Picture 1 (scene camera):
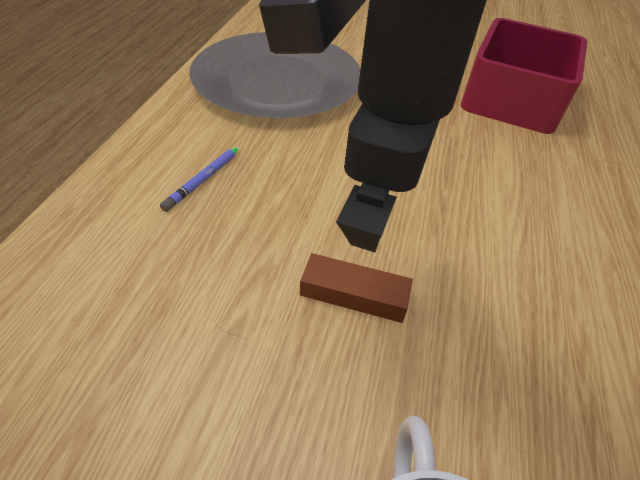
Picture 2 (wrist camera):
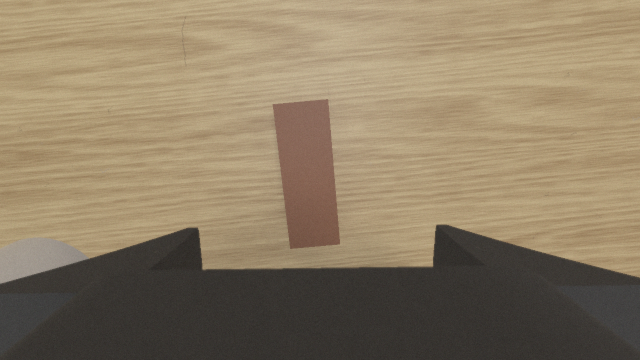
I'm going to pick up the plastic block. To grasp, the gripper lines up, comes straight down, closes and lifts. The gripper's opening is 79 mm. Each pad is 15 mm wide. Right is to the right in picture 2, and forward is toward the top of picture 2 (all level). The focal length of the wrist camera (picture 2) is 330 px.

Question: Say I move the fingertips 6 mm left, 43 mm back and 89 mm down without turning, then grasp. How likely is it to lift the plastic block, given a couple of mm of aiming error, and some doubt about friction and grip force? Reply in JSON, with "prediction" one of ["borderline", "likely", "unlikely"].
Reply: {"prediction": "borderline"}
